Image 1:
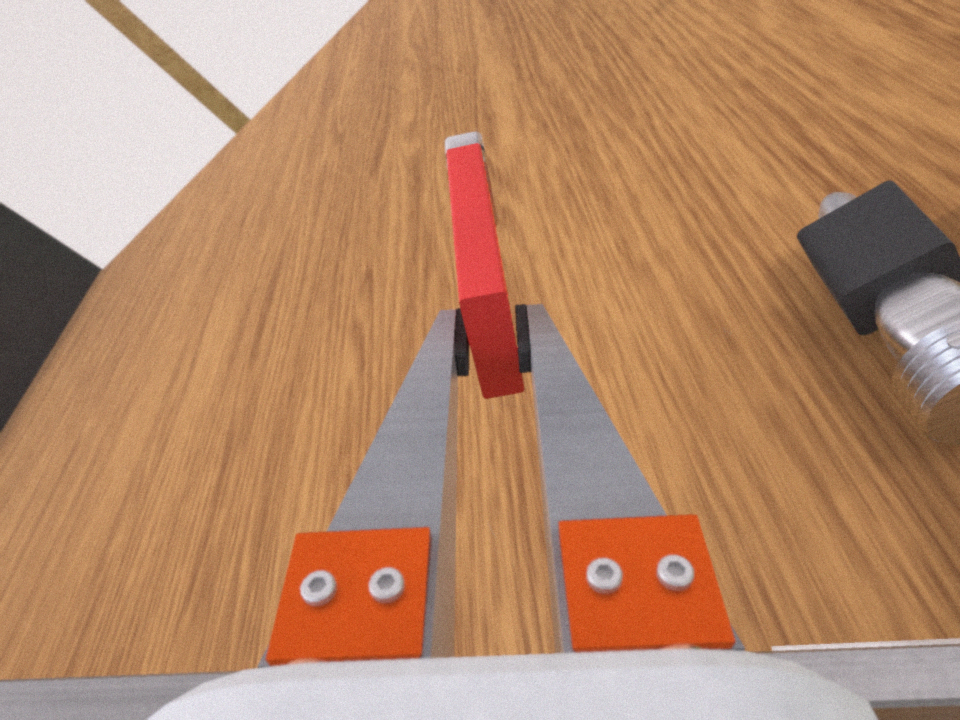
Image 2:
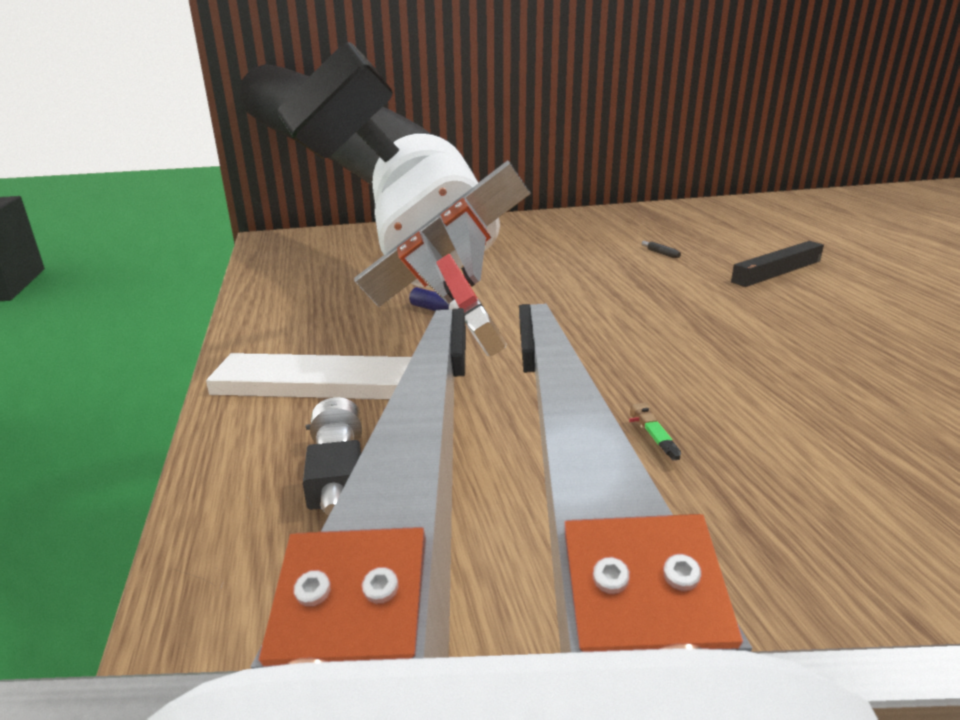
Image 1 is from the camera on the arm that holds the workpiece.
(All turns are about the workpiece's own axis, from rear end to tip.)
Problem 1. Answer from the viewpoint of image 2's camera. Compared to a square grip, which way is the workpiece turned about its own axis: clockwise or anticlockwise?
clockwise
